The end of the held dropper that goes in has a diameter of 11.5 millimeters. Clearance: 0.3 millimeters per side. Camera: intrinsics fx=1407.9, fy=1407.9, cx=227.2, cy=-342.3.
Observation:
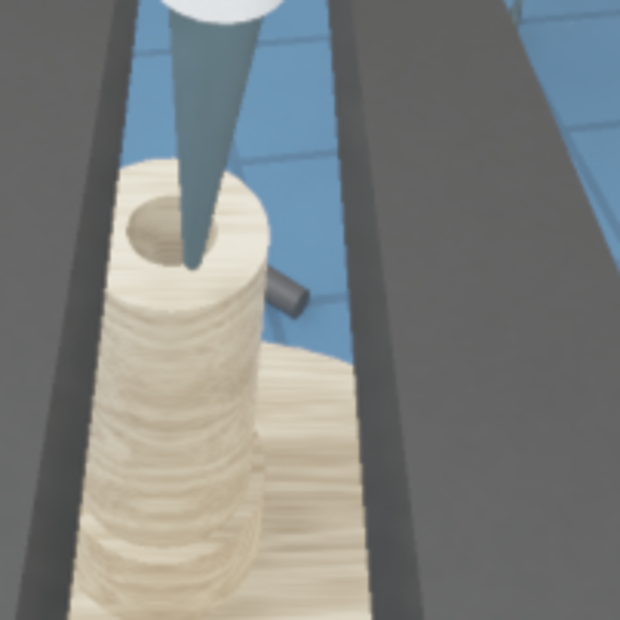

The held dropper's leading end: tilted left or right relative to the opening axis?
Left
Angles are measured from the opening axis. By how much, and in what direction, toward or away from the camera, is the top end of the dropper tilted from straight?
2° toward the camera
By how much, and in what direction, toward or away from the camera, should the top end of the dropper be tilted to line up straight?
2° away from the camera
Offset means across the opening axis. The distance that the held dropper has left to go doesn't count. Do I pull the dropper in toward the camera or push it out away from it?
Push it out away from the camera, 9 mm.
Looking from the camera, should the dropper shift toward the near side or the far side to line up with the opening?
Far side
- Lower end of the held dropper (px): (192, 263)
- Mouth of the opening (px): (172, 230)
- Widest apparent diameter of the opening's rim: 91 px
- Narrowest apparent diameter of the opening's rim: 71 px
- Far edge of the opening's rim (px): (173, 195)
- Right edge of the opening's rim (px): (217, 231)
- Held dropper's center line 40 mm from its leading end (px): (215, 11)
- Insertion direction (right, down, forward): [-0.04, 0.91, 0.41]
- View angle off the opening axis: 44 degrees
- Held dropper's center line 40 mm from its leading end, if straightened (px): (204, 3)
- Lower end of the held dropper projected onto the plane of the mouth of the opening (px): (191, 289)
